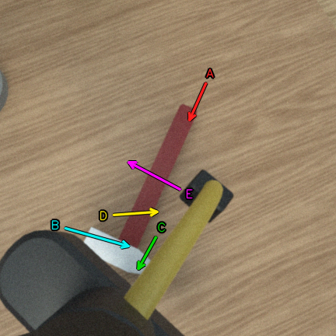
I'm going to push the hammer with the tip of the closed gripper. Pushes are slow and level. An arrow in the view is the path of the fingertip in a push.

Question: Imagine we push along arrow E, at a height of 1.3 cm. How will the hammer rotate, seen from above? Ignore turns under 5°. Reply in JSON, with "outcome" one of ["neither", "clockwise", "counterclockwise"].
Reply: {"outcome": "counterclockwise"}
